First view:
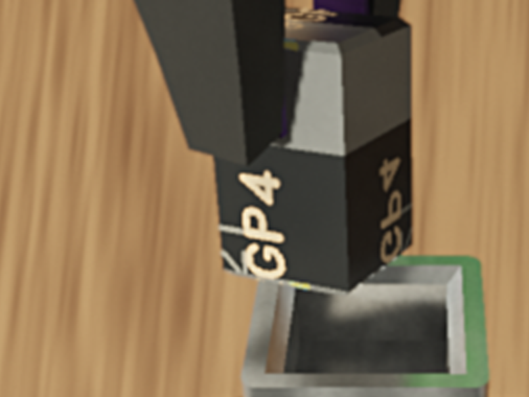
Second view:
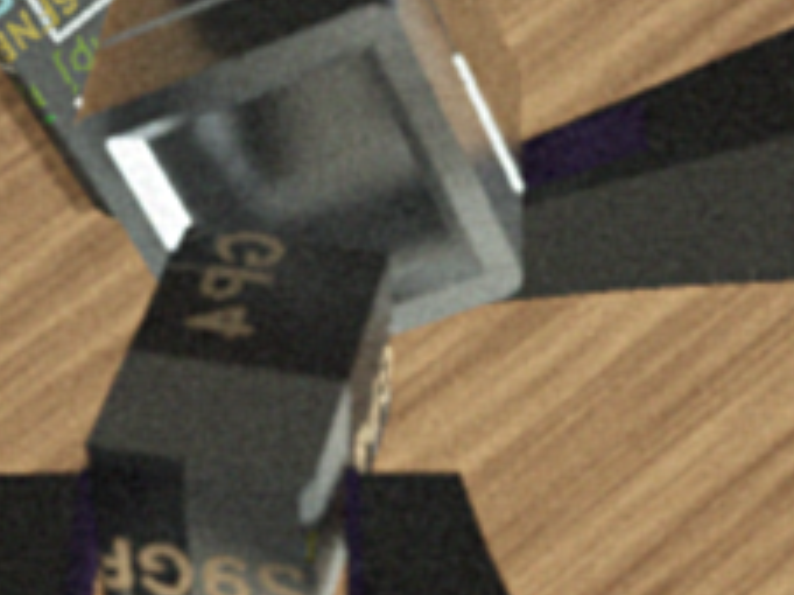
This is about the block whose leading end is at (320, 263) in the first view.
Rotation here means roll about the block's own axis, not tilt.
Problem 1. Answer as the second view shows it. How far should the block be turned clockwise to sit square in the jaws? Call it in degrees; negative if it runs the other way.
1
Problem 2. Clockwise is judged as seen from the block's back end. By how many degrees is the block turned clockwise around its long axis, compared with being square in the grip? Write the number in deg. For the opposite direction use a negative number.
-1
